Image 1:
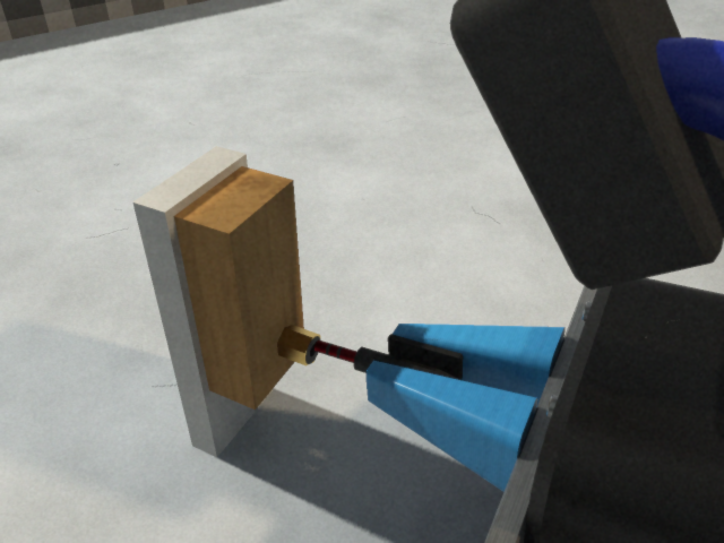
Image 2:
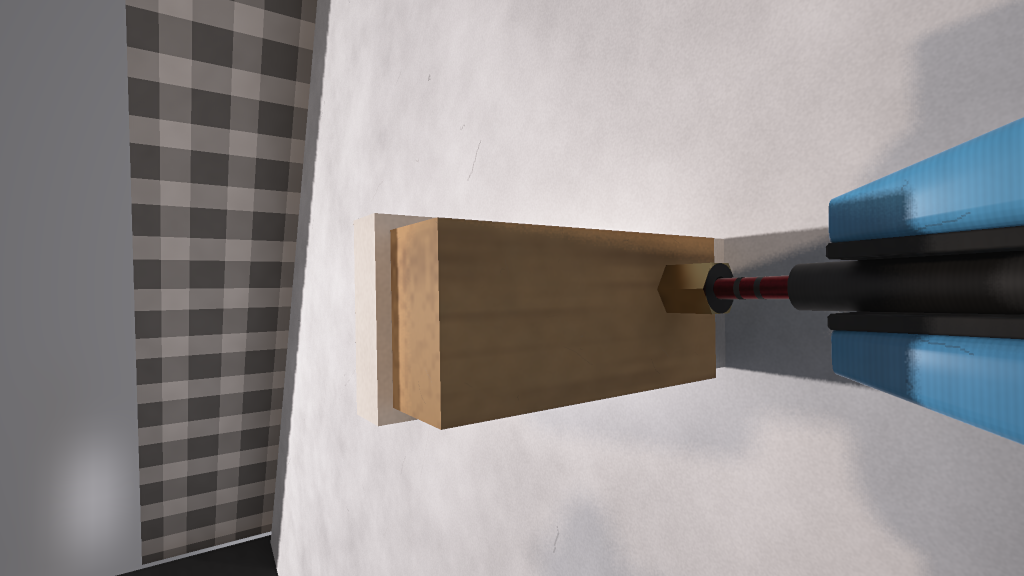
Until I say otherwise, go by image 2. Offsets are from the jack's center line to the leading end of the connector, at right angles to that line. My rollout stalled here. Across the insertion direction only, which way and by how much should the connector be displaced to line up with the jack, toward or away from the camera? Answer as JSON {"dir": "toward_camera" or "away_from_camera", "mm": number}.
{"dir": "away_from_camera", "mm": 2.5}
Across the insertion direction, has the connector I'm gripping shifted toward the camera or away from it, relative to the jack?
It has shifted toward the camera.
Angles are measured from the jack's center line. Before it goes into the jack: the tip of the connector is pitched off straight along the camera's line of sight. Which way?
Away from the lens
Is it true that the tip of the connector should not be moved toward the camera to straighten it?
No
